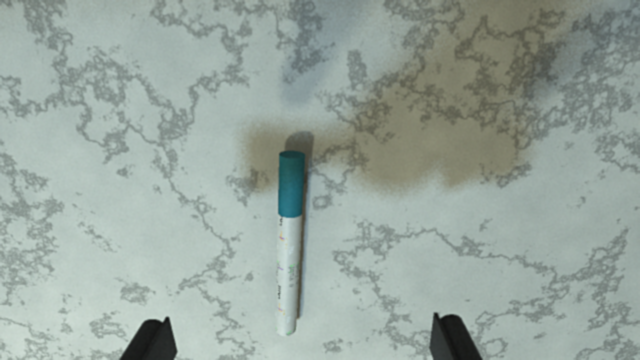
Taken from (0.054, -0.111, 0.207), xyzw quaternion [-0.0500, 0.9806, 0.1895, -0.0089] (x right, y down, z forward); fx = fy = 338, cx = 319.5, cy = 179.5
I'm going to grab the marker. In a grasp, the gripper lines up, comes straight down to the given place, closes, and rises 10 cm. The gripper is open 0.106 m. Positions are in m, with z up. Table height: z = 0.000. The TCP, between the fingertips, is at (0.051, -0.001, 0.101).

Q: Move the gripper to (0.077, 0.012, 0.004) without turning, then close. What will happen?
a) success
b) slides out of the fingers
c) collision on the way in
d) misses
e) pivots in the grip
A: a

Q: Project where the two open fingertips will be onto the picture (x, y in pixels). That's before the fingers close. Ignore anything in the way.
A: (193, 233) and (346, 230)

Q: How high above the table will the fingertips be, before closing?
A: 0.004 m

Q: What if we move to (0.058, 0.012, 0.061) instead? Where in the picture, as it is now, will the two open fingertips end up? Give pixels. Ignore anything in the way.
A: (191, 291) and (389, 288)

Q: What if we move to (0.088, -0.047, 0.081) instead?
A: (95, 204) and (351, 199)

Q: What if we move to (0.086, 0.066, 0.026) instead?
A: (171, 316) and (325, 313)
